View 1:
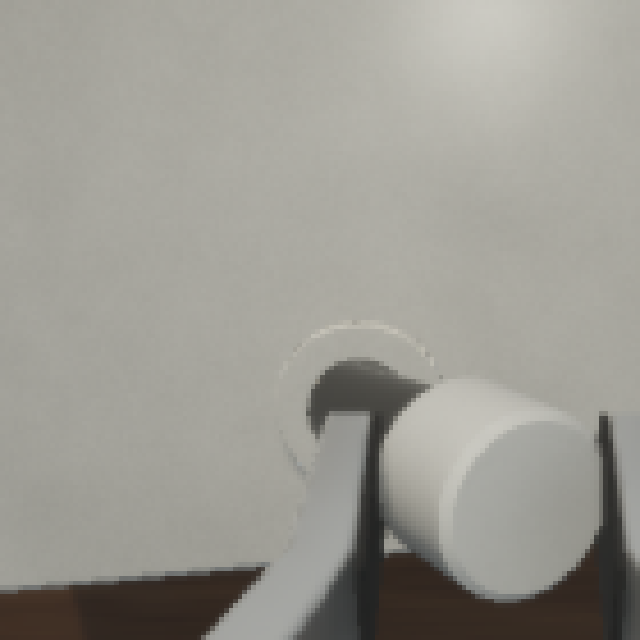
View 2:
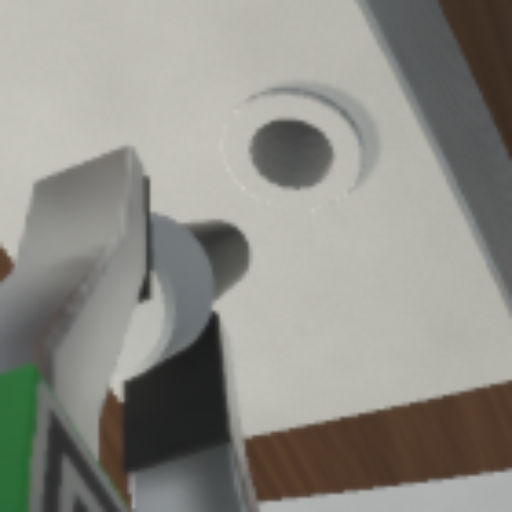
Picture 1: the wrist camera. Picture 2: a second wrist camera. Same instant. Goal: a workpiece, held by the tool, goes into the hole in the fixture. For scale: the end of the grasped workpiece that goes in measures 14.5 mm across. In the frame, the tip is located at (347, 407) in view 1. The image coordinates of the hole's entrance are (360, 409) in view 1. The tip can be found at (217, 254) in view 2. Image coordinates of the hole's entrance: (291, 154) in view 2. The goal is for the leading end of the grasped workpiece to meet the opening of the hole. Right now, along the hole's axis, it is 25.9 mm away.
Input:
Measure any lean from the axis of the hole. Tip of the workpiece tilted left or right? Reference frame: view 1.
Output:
Left
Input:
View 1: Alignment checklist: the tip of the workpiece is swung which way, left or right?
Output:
left
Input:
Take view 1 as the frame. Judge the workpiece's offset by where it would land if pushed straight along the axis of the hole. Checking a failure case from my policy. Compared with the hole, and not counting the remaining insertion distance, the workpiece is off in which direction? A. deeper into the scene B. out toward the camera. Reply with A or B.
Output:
B
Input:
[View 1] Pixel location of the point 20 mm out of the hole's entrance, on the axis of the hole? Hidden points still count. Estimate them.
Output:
(347, 452)
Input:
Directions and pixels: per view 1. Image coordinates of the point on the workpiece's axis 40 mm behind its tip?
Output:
(522, 504)
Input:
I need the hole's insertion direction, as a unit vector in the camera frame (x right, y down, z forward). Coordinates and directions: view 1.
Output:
[0.00, -0.30, 0.96]
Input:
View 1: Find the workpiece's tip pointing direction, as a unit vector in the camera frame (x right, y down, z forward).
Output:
[-0.52, -0.26, 0.81]
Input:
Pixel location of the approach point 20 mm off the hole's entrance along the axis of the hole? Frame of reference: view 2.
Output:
(272, 226)
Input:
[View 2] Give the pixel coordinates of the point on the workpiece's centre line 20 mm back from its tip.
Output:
(166, 275)
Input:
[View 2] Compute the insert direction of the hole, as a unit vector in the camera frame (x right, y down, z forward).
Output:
[0.26, -0.63, 0.74]
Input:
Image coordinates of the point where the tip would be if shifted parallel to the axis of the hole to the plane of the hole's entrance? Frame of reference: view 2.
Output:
(248, 159)
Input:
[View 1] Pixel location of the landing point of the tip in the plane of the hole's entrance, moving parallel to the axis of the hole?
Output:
(365, 355)
